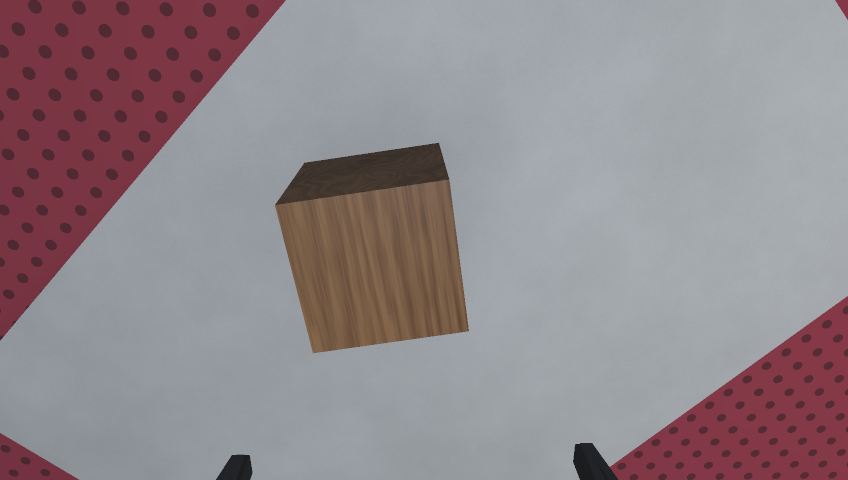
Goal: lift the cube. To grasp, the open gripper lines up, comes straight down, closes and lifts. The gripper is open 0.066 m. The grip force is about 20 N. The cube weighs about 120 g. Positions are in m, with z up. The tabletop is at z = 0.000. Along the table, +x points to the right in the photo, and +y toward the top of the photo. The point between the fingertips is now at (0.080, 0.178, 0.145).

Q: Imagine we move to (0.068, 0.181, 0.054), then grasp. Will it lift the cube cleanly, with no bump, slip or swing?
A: Yes.

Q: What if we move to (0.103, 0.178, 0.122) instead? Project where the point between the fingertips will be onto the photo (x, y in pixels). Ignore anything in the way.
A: (509, 386)

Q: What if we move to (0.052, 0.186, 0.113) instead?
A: (301, 341)
